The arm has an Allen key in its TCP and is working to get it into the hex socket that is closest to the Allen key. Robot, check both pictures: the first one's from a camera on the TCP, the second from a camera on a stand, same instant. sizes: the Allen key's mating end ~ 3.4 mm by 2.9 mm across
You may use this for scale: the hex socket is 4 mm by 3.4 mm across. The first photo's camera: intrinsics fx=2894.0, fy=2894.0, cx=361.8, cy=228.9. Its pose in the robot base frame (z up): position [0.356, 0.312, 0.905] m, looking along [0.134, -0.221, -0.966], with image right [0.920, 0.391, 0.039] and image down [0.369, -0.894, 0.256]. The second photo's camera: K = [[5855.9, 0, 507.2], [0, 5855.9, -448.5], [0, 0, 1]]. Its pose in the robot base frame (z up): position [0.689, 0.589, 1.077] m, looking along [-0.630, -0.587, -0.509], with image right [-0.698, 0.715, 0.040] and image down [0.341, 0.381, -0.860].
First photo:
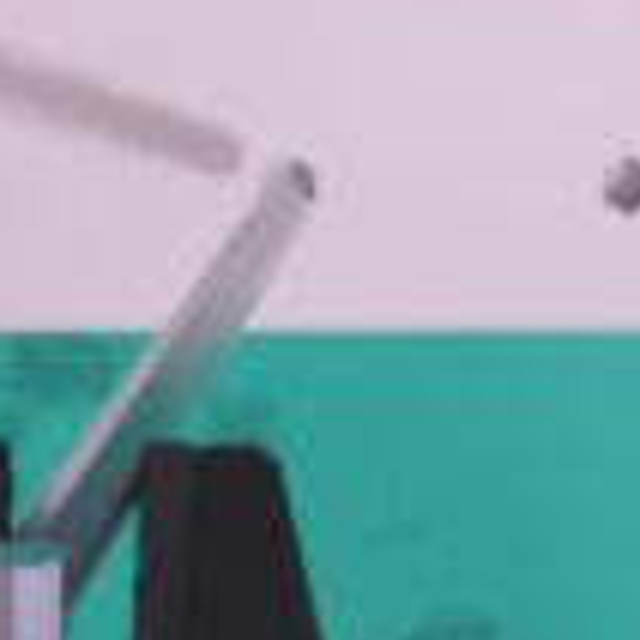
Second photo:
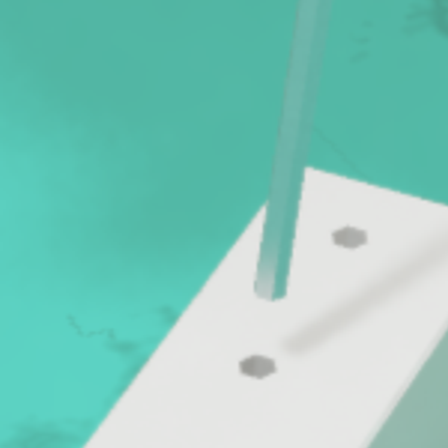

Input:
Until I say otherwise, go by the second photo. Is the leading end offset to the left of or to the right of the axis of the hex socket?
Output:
Right
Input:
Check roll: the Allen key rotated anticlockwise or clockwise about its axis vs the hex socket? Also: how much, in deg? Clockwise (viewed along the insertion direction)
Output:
Unclear from this view: probably between 26 degrees clockwise and 2 degrees anticlockwise. A closer look or another angle would help.
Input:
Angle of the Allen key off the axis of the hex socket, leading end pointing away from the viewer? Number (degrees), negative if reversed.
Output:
-6
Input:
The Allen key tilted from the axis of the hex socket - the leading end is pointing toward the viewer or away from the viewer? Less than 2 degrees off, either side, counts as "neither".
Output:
Toward
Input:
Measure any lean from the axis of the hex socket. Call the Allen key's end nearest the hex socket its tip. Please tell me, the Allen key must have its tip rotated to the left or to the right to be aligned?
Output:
To the right.
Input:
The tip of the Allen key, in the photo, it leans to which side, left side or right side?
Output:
left
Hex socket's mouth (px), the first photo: (288, 185)
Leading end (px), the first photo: (285, 205)
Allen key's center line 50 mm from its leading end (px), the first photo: (152, 406)
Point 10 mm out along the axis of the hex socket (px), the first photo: (290, 224)
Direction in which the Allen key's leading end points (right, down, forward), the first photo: [0.10, -0.19, 0.98]
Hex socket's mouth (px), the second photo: (257, 365)
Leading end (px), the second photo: (269, 294)
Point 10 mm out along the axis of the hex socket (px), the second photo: (259, 283)
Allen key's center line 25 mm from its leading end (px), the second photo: (304, 69)
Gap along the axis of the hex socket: 9 mm
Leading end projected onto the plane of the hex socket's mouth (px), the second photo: (267, 366)
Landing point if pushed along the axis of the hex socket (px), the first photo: (284, 172)
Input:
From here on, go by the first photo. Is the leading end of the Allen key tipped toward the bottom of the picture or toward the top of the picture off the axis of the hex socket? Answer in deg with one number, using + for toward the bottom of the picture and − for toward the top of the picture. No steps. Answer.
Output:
4
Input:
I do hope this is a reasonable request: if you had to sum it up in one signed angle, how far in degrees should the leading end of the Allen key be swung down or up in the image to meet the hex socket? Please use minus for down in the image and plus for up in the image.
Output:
+4°
